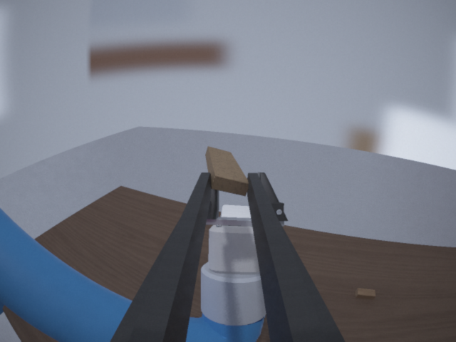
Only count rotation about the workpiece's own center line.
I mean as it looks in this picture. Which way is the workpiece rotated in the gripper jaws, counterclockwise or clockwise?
clockwise

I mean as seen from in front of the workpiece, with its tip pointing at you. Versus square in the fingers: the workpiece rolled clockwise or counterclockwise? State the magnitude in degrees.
counterclockwise, 17 deg
